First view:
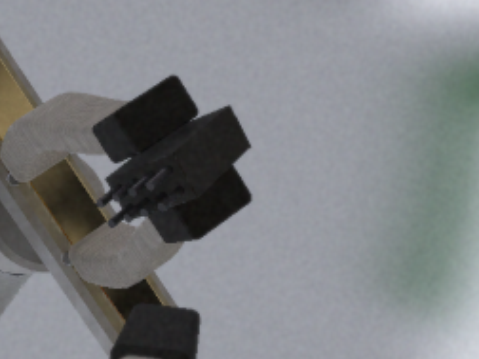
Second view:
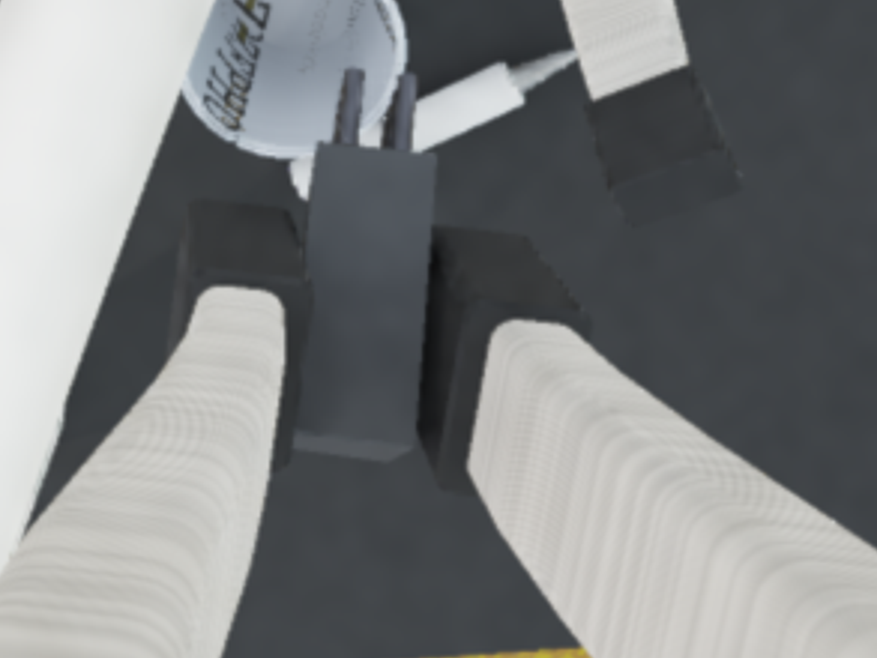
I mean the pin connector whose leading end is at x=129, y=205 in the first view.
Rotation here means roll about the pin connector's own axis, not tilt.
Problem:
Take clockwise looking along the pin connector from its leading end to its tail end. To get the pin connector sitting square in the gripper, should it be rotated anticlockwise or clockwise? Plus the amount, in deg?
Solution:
anticlockwise, 6°
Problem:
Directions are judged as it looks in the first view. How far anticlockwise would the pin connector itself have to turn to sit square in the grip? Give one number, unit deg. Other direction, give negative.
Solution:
6
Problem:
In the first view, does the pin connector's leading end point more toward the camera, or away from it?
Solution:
toward
